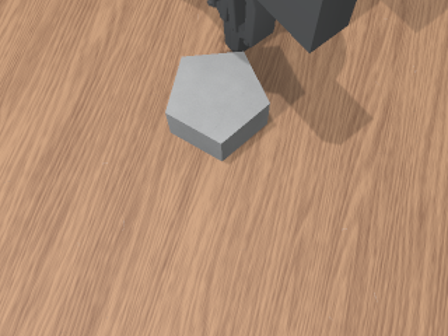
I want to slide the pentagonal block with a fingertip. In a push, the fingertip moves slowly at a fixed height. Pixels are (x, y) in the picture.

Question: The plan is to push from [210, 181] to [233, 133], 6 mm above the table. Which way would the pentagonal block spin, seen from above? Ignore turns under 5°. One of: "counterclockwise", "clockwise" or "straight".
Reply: counterclockwise
